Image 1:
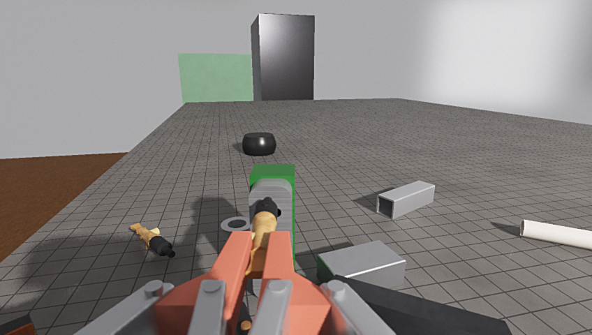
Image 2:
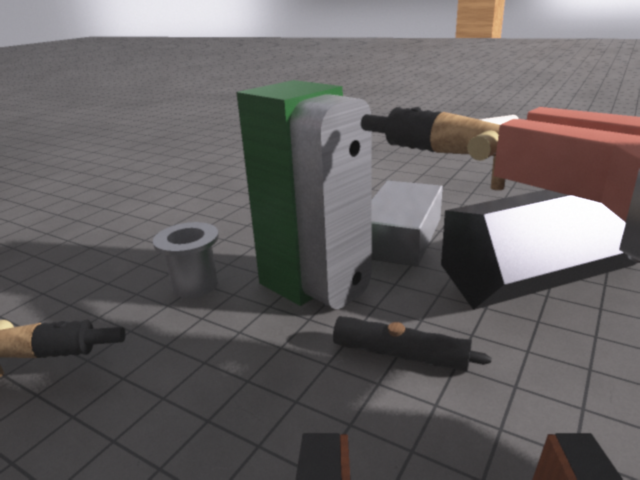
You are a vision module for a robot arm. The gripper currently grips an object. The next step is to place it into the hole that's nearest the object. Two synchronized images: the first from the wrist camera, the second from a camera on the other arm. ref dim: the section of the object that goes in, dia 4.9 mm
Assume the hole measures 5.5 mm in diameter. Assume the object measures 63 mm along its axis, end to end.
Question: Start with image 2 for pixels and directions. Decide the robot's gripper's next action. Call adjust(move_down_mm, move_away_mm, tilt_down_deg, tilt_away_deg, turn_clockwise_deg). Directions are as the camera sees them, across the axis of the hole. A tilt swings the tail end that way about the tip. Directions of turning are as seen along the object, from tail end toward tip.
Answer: adjust(8.4, 7.0, 2, -2, 0)
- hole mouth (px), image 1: (276, 212)
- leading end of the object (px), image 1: (267, 200)
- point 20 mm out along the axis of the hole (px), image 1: (273, 230)
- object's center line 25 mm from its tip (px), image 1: (264, 222)
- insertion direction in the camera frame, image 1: [0.00, -0.29, 0.96]
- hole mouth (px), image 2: (354, 148)
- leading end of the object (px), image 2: (365, 122)
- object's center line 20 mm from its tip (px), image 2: (423, 130)
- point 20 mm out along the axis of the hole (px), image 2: (405, 160)
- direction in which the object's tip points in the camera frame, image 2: [-0.73, -0.26, 0.63]
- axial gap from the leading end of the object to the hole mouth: 7.7 mm
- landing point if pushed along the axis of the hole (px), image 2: (346, 118)
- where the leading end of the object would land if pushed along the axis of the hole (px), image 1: (269, 195)

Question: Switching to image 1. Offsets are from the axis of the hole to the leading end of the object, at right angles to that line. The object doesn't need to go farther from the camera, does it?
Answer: Yes, it does.

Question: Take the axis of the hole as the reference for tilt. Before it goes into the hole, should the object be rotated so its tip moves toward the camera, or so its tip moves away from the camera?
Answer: It should be rotated so its tip moves toward the camera.

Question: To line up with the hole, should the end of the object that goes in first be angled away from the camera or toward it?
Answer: toward
